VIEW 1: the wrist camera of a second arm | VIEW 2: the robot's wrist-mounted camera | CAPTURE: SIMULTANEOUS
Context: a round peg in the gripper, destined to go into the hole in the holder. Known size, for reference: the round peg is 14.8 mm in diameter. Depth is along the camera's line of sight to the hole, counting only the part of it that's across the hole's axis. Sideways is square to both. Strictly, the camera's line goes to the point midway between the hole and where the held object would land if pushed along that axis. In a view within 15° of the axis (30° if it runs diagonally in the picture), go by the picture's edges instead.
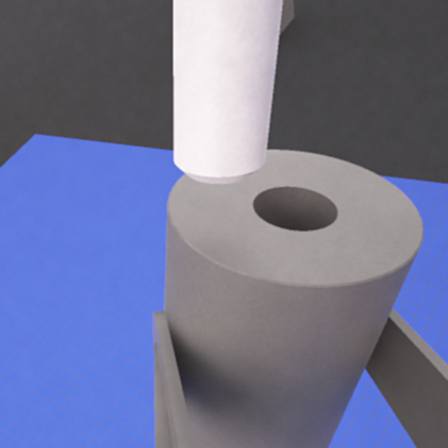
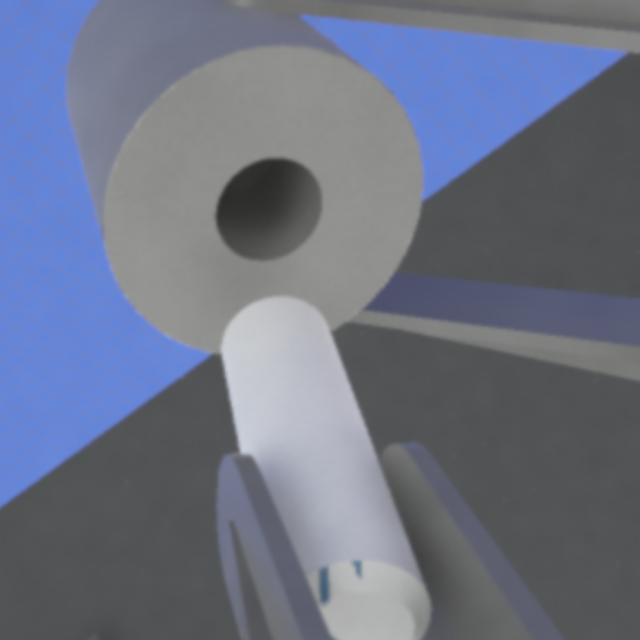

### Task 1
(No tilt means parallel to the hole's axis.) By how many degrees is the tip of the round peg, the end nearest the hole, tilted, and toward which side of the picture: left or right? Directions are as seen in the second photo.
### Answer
6° to the right
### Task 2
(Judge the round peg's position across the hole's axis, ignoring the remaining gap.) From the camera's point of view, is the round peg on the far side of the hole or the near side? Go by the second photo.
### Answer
The far side
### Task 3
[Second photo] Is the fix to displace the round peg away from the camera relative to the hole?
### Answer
No
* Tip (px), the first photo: (218, 170)
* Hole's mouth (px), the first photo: (294, 207)
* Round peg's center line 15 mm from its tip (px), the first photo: (223, 73)
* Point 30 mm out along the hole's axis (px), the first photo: (337, 24)
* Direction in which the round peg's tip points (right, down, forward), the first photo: [0.06, 0.78, 0.62]
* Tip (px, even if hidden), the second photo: (273, 338)
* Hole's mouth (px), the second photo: (269, 210)
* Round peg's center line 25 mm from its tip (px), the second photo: (300, 435)
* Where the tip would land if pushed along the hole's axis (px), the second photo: (259, 310)
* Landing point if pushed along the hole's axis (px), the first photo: (213, 216)
